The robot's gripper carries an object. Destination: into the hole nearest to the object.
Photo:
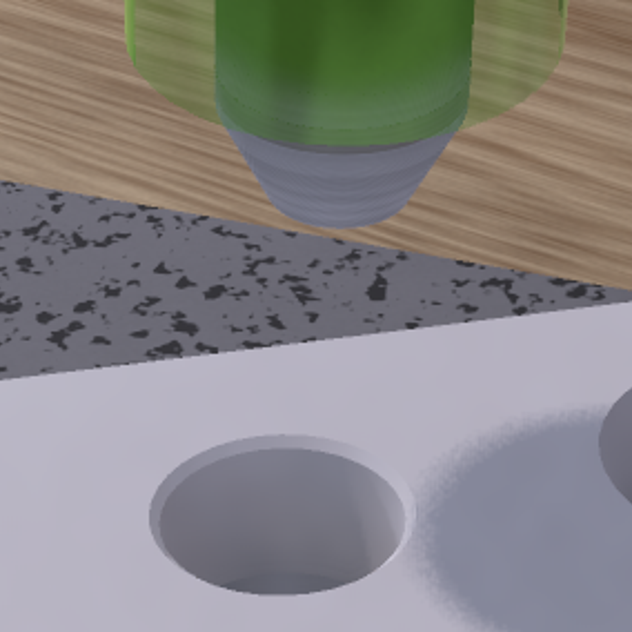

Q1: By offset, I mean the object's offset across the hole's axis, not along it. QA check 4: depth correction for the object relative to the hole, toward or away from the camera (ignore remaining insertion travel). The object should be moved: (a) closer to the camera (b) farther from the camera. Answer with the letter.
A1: a
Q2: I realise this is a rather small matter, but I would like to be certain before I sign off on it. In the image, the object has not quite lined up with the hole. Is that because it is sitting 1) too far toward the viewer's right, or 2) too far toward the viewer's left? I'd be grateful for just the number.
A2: 1
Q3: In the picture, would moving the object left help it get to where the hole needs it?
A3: Yes
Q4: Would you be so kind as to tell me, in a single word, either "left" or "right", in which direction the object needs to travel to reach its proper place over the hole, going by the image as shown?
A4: left
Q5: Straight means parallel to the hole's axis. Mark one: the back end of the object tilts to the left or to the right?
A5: right
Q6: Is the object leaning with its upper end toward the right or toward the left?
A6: Its upper end is leaning toward the right.
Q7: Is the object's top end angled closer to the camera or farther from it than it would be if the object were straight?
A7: It's angled closer to the camera.
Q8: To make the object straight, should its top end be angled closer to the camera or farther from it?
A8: It should be angled farther from the camera.
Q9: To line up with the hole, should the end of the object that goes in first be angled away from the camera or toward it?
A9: toward
